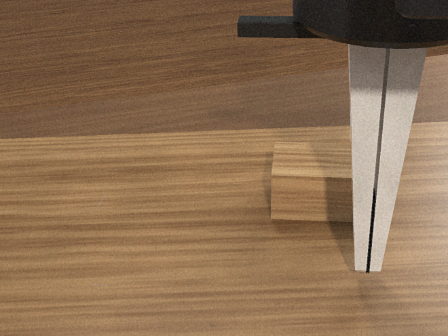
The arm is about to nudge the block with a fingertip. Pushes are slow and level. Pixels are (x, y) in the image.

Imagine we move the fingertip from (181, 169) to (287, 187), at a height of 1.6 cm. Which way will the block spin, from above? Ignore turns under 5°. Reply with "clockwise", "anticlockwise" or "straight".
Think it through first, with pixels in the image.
In the image, it goes mostly right.
The center of mass is at (320, 180). Projected to the push's height, it's at (321, 174).
The push's line passes below the center of mass.
Pushing right, below the center of mass, turns it counterclockwise.
Answer: anticlockwise
